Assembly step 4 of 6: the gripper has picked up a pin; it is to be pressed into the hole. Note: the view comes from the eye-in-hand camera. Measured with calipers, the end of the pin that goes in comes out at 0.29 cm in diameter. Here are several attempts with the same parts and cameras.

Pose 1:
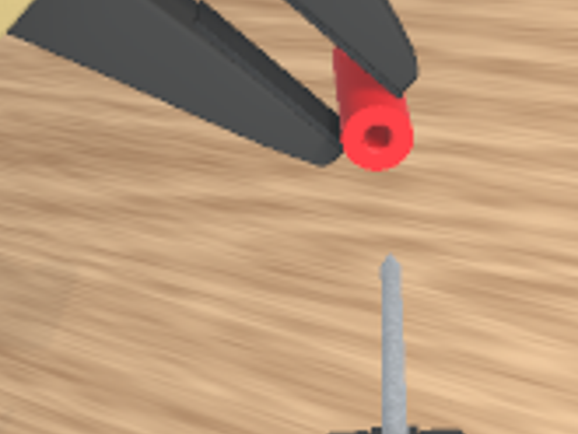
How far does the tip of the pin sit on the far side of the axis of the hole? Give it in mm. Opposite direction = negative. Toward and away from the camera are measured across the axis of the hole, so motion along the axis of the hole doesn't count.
5.9
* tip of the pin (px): (390, 255)
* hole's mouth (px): (378, 138)

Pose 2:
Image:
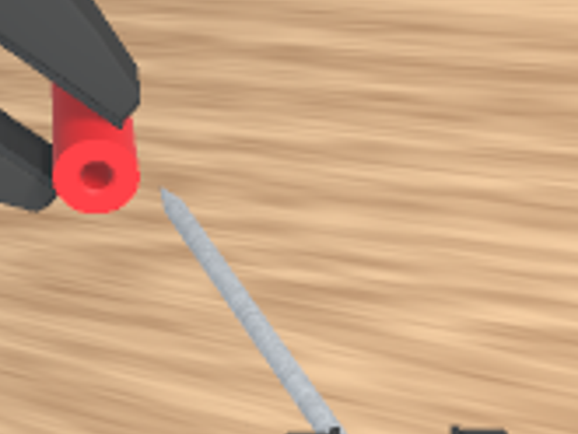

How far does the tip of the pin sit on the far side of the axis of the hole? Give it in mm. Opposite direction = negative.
-0.4
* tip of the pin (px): (161, 188)
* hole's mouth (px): (96, 177)
